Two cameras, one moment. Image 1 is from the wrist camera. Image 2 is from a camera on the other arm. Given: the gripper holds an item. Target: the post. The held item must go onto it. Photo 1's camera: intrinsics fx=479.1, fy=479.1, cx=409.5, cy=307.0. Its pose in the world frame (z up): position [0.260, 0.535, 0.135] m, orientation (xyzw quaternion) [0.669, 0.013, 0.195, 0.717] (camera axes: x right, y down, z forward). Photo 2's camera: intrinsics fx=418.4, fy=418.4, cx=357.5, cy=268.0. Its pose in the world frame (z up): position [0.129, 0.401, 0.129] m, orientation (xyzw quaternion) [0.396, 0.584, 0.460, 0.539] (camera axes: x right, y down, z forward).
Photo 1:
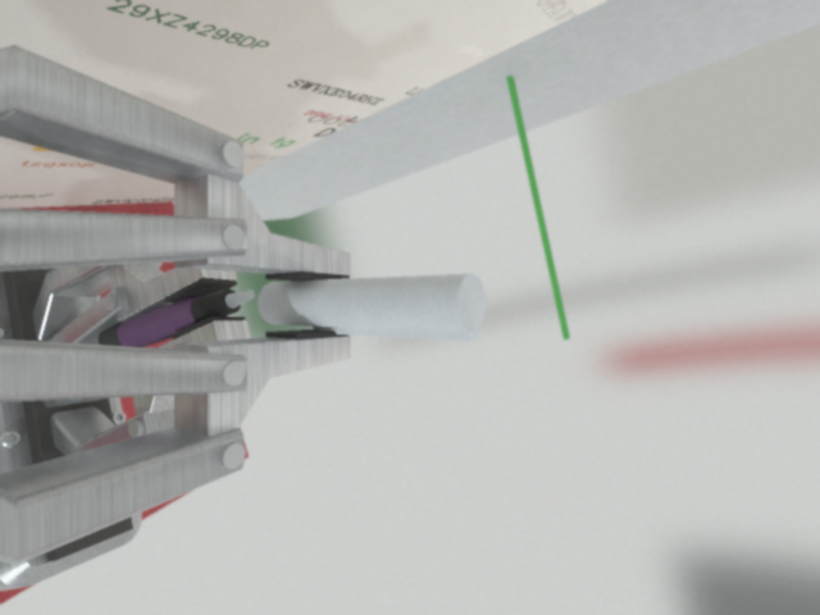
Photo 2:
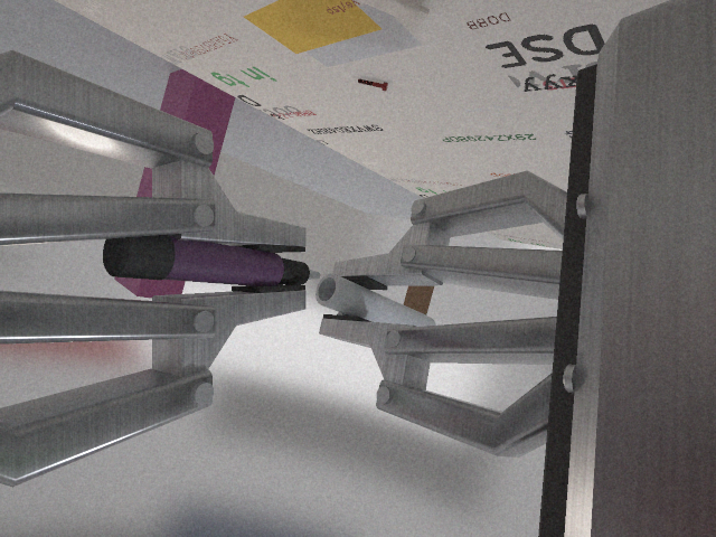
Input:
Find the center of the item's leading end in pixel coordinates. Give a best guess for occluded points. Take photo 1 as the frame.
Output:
(274, 303)

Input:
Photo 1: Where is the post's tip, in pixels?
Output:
(251, 294)

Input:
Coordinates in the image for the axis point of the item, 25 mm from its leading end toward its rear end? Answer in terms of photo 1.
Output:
(347, 303)

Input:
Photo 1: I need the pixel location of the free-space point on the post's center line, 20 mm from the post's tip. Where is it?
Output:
(311, 273)

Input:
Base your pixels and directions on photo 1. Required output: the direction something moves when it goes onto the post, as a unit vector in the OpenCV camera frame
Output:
[-0.87, 0.23, 0.43]

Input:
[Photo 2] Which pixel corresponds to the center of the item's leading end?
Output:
(326, 289)

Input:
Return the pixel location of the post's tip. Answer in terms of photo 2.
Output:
(317, 275)

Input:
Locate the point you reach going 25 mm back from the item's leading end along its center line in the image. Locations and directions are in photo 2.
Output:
(376, 309)

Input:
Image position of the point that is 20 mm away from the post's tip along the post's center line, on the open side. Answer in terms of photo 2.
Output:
(355, 280)

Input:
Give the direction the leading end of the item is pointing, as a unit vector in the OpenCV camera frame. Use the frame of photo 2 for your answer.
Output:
[-0.66, -0.32, -0.68]

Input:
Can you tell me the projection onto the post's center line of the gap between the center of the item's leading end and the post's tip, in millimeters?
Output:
6.2

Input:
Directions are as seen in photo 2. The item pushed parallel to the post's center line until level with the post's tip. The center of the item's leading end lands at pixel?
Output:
(314, 288)

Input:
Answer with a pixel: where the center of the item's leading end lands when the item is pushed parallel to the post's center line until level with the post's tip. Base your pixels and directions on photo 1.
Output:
(257, 308)

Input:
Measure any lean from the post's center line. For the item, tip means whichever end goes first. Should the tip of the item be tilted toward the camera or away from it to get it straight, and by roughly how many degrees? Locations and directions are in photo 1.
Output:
Toward the camera, 12°

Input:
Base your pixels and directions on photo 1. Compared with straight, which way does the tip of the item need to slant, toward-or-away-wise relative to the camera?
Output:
Toward the camera

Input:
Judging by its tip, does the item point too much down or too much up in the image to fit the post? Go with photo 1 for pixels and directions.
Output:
up

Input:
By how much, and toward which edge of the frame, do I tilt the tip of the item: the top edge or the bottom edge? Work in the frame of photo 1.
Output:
11° toward the bottom edge

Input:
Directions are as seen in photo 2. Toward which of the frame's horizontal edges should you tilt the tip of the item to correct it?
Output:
Toward the bottom edge

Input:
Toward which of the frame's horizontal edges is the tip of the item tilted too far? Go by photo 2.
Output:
Toward the top edge
